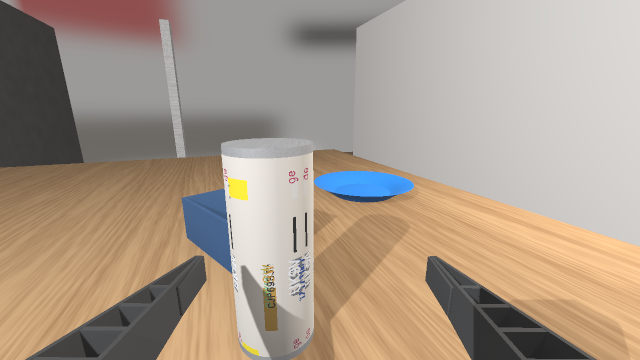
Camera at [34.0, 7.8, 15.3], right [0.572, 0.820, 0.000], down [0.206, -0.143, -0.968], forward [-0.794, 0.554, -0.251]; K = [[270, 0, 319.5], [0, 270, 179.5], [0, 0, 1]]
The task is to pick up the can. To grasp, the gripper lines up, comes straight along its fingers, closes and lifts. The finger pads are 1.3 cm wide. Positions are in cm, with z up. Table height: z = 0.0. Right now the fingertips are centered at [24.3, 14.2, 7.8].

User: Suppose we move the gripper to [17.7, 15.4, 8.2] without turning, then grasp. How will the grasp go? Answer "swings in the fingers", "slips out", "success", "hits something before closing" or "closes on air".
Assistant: success
